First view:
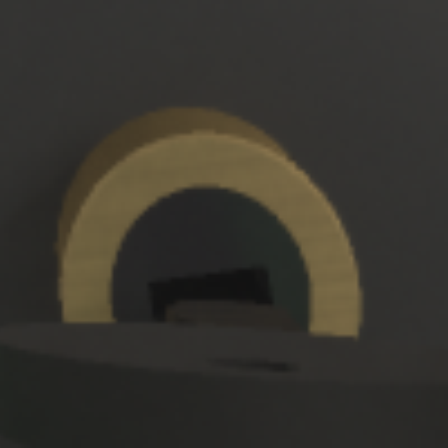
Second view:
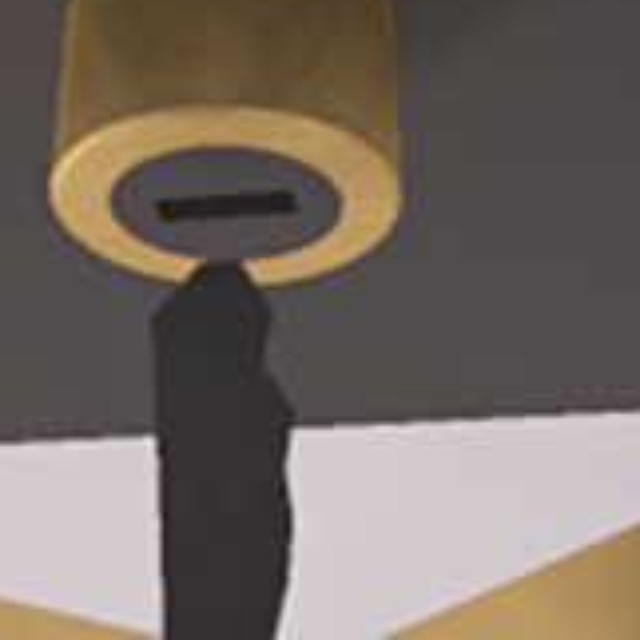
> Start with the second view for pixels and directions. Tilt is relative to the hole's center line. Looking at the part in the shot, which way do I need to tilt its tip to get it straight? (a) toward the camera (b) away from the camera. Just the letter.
b
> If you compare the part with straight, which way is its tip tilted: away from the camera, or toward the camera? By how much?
Toward the camera, 8.8 degrees
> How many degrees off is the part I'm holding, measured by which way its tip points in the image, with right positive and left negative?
-4.8°
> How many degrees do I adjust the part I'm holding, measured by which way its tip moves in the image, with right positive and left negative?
4.8°
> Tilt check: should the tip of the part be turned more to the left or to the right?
right
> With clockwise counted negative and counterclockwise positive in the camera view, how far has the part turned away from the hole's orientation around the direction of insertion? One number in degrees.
-9.7°
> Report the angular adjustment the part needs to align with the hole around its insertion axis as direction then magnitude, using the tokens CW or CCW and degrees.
CCW 9.7
